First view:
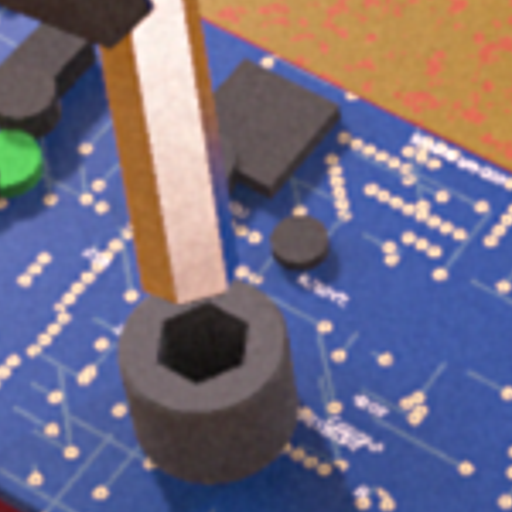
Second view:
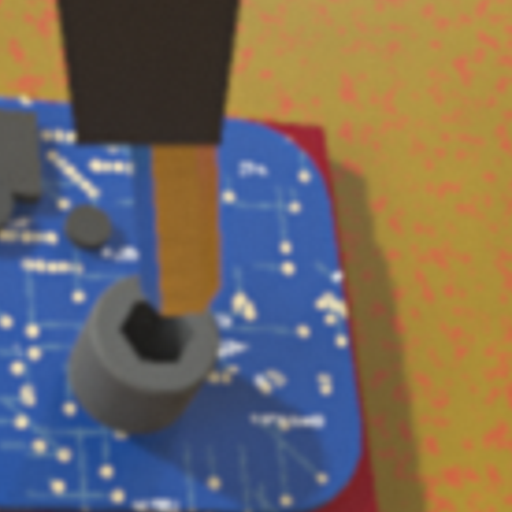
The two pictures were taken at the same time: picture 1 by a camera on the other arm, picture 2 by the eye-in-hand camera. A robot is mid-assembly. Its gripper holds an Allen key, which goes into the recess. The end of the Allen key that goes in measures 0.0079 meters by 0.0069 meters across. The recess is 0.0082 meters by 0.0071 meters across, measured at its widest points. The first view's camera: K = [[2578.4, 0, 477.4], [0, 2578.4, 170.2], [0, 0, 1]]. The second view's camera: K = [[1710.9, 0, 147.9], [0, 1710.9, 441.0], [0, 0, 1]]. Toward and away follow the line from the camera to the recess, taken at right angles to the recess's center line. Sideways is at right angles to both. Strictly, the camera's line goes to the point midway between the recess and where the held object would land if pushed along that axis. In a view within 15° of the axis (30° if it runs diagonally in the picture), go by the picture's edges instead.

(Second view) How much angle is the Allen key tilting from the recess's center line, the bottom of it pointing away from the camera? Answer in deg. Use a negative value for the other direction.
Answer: -7
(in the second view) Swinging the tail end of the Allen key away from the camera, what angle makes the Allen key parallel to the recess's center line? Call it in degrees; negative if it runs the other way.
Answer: -7
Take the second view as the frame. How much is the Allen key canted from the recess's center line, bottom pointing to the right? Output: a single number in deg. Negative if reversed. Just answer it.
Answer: 24
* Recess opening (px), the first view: [202, 342]
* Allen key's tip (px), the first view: [192, 283]
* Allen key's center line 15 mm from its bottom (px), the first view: [163, 112]
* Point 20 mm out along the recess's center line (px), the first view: [174, 194]
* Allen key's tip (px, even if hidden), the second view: [181, 293]
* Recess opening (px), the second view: [157, 331]
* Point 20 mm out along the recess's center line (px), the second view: [216, 234]
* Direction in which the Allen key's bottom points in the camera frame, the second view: [0.05, 0.65, 0.76]
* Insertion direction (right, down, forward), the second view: [-0.27, 0.39, 0.88]
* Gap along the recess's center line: 8 mm
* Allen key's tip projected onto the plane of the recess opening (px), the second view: [157, 331]
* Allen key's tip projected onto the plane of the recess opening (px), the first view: [203, 343]
